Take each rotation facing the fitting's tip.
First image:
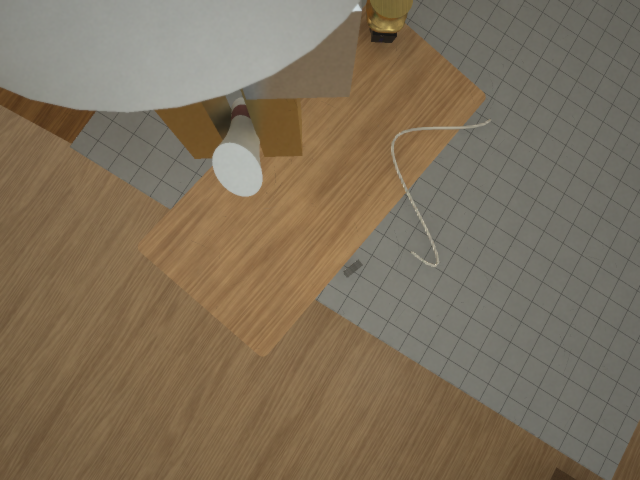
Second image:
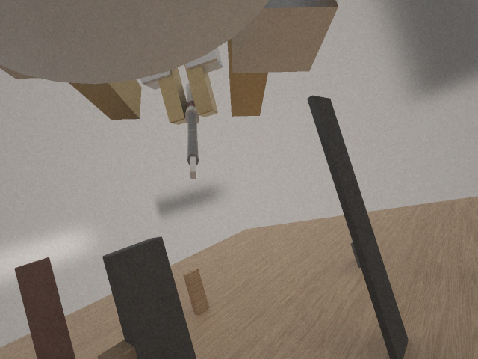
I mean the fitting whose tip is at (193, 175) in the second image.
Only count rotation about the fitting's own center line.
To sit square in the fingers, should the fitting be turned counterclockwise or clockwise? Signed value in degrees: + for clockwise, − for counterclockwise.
-21
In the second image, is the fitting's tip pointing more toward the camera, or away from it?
Toward
